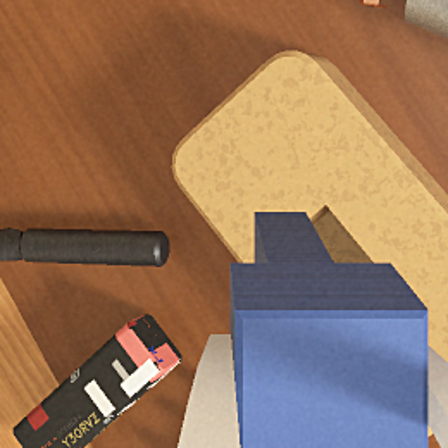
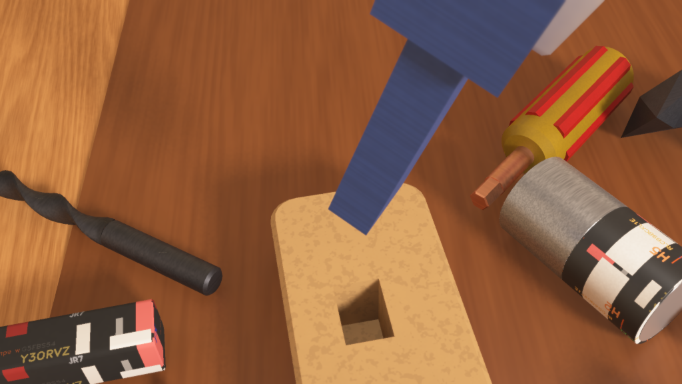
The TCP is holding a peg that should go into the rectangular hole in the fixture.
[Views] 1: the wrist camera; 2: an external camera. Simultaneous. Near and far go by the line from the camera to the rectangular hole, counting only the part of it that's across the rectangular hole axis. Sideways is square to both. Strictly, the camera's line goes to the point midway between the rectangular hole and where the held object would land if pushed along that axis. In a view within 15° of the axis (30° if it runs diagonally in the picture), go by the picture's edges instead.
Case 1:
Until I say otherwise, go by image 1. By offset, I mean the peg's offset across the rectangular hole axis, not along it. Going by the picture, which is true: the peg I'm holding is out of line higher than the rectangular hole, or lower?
higher
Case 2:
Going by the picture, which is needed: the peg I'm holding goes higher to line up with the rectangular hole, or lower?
lower
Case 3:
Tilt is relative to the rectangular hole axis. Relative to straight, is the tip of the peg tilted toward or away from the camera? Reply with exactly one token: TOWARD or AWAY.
AWAY
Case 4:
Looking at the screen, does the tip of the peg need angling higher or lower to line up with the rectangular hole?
Lower
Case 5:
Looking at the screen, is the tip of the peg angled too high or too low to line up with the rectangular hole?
Too high
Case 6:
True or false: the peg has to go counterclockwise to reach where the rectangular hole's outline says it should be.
True.
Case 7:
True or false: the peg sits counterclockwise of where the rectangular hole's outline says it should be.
False.
